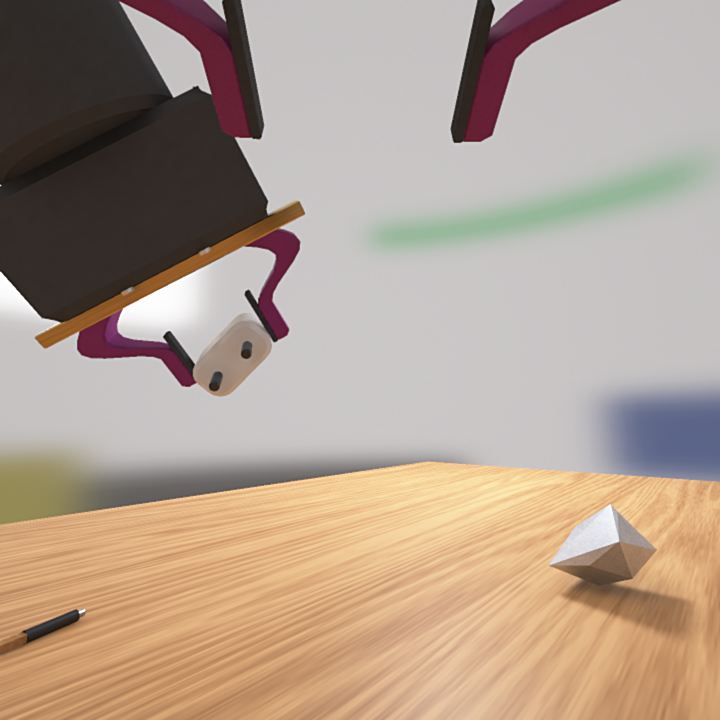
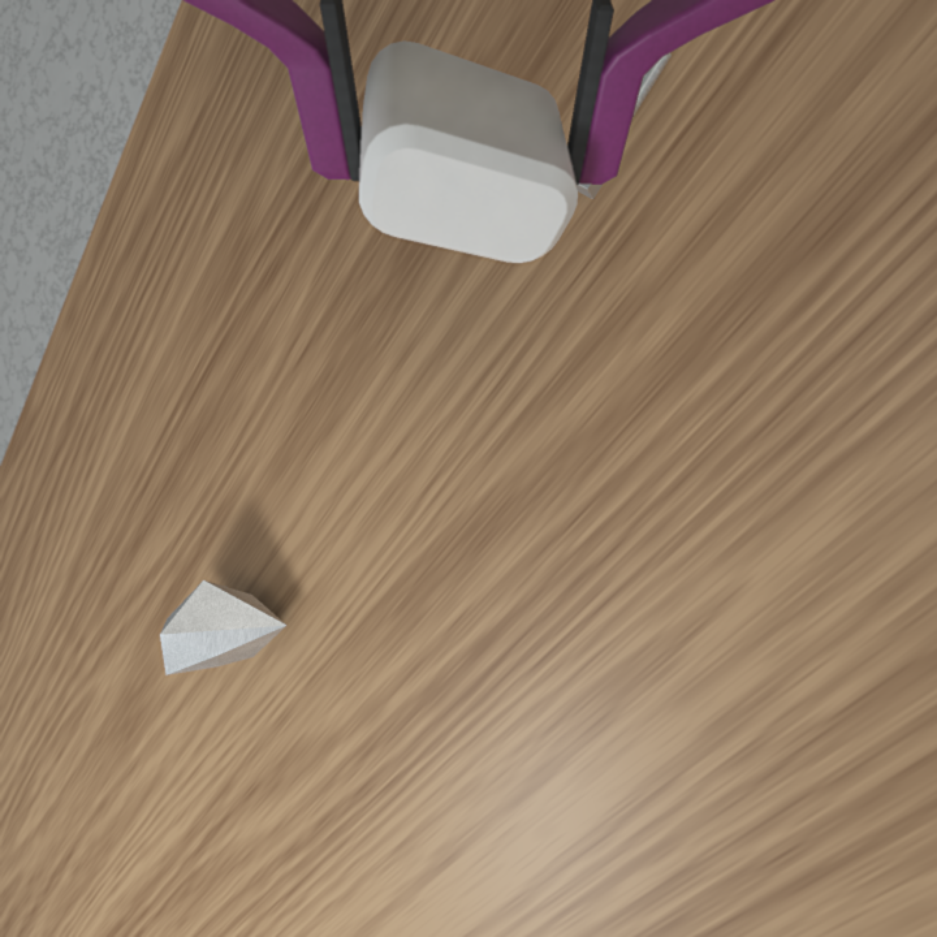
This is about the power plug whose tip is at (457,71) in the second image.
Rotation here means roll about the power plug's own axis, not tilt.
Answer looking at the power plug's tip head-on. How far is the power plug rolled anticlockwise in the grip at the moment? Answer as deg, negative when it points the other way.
17.4
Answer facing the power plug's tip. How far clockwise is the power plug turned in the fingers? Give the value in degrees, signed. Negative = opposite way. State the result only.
-17.4
